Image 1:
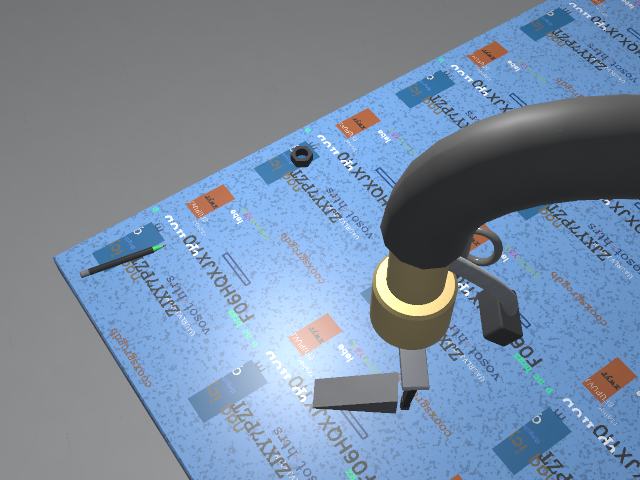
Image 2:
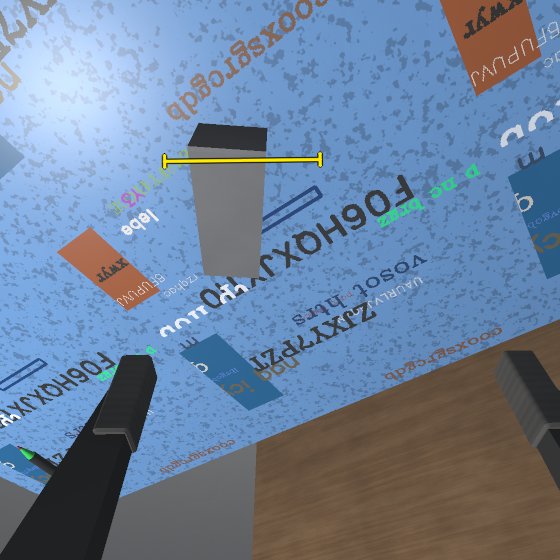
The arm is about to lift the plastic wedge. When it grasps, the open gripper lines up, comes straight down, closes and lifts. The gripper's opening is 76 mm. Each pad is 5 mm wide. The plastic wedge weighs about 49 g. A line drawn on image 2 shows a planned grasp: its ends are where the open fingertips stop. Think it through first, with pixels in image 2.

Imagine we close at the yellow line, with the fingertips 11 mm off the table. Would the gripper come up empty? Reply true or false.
Open fingertips: [164, 161] and [320, 159]
Way in: clear.
The fingers overlap it by 19 mm from their tips.
Width at the pads: 34 mm
Once gripped, the pads press on it about 10° from head-on.
Weight: about 49 g
Center of mass: [230, 196], 19 mm horizontally from the middle of where it's gripped
The pads can hold that.
Answer: false
